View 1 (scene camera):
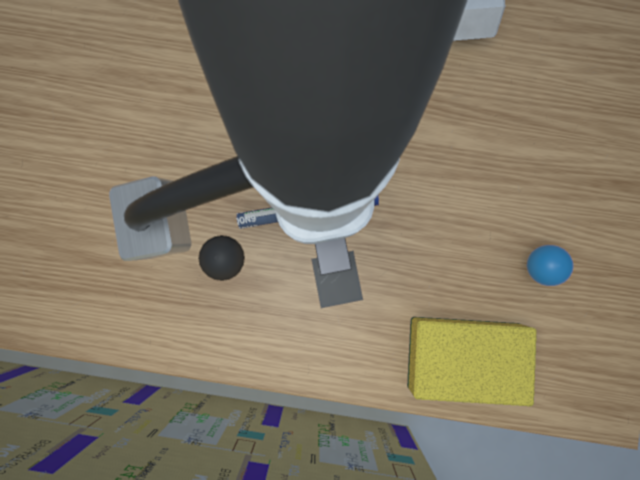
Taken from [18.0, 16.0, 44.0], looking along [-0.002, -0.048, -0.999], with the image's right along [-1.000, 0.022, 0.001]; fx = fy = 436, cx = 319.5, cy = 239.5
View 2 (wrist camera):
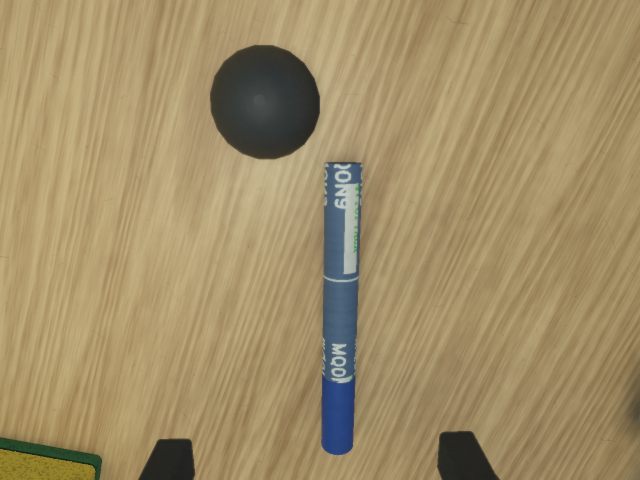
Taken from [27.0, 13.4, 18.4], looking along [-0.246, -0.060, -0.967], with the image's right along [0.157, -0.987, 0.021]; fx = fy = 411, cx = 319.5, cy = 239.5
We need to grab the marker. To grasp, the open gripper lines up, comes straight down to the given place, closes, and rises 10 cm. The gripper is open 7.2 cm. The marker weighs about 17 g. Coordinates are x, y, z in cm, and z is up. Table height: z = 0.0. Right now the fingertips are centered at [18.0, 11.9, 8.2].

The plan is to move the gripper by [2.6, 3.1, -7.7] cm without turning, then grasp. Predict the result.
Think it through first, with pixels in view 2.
Open fingertips: [175, 273] and [334, 270]
Their height above the table: 0.5 cm
Way in: a finger hits the marker at [342, 263].
Answer: A finger hits the marker on the way in.

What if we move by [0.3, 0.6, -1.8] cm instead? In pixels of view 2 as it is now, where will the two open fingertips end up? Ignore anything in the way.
[191, 404] and [406, 399]

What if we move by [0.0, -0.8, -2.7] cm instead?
[238, 401] and [437, 396]
